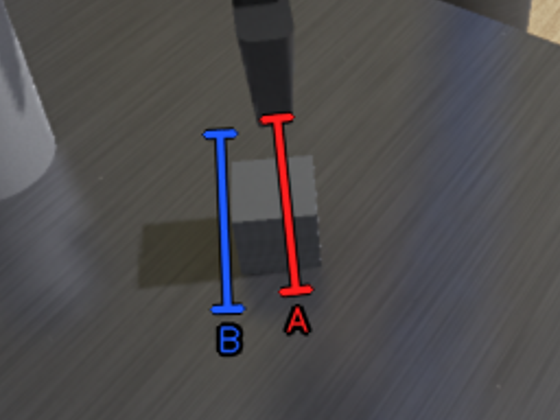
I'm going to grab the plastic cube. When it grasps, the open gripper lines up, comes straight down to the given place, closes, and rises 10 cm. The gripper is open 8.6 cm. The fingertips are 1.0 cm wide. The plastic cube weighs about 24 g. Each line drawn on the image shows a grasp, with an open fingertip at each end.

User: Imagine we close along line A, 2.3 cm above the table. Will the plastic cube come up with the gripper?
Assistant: Yes.
